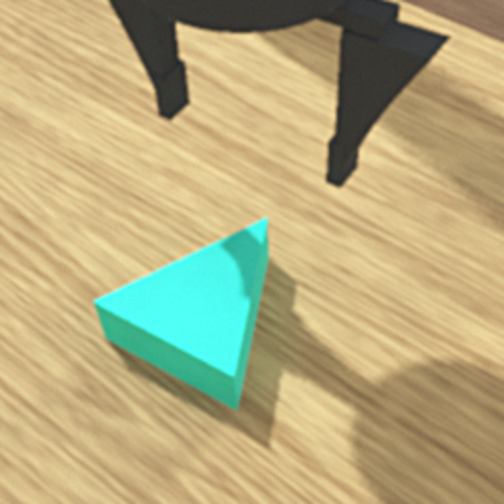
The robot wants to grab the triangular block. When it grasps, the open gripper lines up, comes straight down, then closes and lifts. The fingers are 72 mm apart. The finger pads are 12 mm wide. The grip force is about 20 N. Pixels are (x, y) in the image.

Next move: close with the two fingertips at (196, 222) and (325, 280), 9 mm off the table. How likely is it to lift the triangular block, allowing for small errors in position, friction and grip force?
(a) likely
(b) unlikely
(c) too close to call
c
